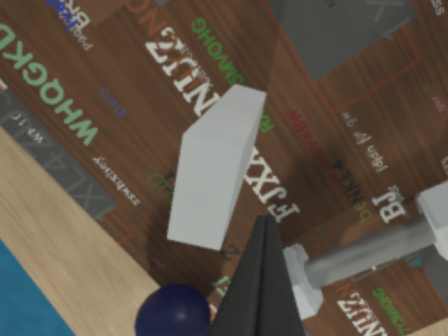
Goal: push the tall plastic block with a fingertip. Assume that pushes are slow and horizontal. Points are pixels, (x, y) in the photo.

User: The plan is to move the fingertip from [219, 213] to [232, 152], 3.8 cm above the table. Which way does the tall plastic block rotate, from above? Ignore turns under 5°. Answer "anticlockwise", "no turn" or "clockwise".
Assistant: no turn
